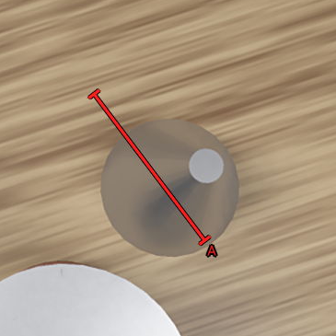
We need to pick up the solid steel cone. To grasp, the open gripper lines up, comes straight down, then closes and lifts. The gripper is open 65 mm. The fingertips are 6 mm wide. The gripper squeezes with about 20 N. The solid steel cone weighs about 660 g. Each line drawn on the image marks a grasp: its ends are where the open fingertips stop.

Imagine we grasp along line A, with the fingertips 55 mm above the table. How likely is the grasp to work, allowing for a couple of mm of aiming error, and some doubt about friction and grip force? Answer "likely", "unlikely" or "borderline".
unlikely
